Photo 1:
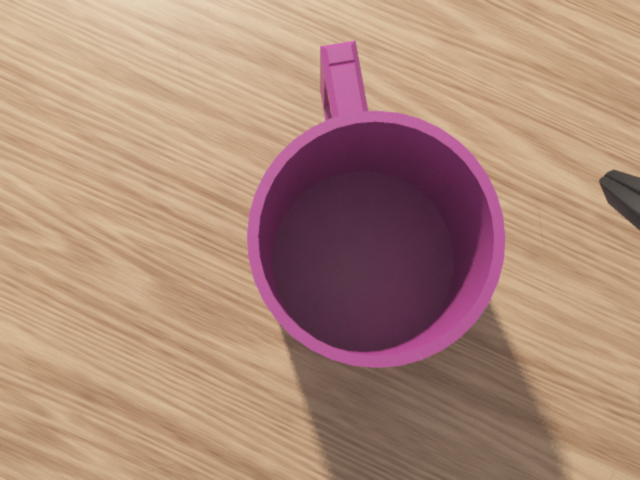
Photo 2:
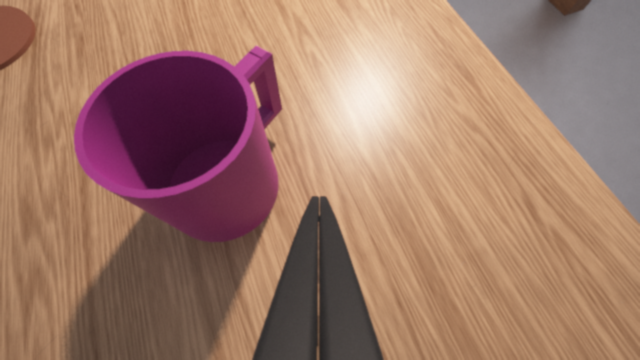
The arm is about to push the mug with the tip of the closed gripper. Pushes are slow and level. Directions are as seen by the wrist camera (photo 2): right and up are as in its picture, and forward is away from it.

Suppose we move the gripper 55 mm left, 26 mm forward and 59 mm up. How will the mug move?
It slides, and turns counterclockwise by about 25° (seen from above).

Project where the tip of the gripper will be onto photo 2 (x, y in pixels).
[214, 90]

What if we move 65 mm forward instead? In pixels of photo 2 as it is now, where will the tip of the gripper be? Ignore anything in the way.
[319, 197]

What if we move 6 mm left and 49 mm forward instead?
[308, 198]

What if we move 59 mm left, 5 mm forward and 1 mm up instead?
[191, 203]

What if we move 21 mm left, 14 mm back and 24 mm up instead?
[265, 147]

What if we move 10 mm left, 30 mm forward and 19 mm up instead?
[301, 166]

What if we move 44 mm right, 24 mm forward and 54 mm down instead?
[402, 303]

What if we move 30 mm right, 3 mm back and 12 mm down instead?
[388, 234]

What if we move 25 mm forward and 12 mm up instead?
[319, 178]
